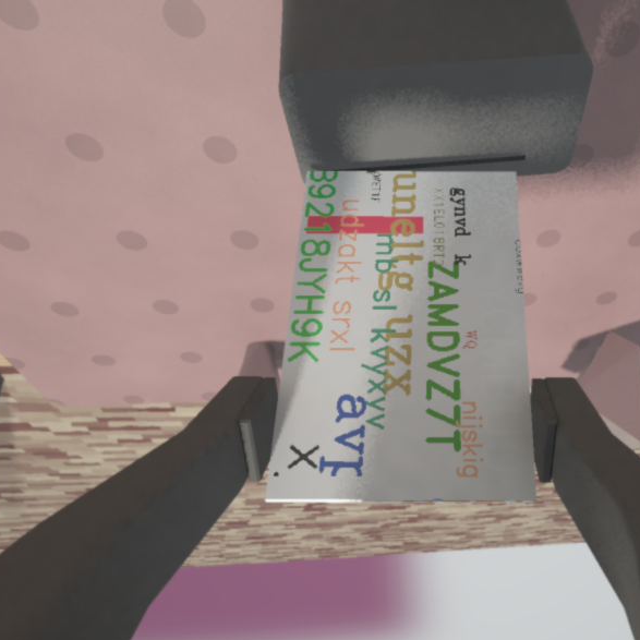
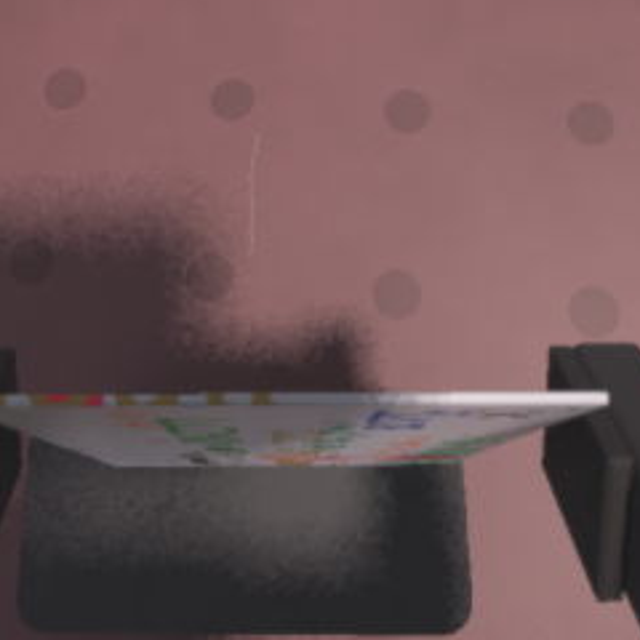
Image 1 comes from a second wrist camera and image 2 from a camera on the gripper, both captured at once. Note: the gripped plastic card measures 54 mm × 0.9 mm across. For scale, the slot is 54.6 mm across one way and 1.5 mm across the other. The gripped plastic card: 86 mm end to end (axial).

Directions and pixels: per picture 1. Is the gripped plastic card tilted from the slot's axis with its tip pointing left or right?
right
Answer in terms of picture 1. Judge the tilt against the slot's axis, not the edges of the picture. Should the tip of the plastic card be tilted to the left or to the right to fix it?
The tip should be tilted to the left.
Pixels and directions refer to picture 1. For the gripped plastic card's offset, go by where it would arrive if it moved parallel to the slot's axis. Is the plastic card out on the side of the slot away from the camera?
No
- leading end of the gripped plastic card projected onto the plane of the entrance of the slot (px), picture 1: (409, 158)
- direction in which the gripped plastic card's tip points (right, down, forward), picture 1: [0.00, -0.92, 0.40]
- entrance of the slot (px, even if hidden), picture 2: (263, 443)
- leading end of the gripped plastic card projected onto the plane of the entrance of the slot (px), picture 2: (286, 461)
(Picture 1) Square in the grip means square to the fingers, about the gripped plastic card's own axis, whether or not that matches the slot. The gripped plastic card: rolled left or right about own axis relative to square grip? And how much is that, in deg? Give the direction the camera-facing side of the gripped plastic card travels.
0 deg
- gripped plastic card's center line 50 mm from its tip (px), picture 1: (406, 342)
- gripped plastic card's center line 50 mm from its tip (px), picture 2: (282, 436)
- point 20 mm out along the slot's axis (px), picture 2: (246, 446)
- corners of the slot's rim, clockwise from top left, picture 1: (325, 170), (522, 155), (521, 160), (326, 175)
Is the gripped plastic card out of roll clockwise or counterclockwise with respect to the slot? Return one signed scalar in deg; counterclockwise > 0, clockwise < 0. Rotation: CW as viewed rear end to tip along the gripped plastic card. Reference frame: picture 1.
0
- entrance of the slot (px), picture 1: (424, 165)
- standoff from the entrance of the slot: 5.4 mm
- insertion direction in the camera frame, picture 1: [-0.11, -0.87, 0.48]
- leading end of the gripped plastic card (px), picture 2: (282, 462)
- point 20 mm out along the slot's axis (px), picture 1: (432, 219)
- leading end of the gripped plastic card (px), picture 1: (411, 172)
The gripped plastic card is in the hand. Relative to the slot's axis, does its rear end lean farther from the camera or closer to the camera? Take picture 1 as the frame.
farther
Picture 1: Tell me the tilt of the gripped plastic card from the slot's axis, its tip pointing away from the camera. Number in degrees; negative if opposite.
-5
